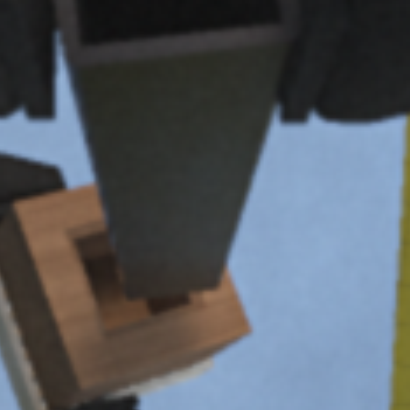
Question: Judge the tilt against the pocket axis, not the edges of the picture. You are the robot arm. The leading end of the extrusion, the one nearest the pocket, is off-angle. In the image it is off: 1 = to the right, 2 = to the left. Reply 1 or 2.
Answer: 1
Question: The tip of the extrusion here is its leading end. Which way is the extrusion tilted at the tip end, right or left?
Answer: Right
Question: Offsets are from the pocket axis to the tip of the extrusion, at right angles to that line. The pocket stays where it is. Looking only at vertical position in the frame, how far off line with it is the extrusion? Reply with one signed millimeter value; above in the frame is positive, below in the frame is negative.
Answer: -2 mm
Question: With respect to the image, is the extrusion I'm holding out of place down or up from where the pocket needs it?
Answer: down
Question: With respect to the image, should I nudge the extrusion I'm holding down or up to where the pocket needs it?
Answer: up
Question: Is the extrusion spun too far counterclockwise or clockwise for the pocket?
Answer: Clockwise
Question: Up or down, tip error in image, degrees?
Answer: Up 10°
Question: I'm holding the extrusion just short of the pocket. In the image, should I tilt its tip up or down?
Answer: Down
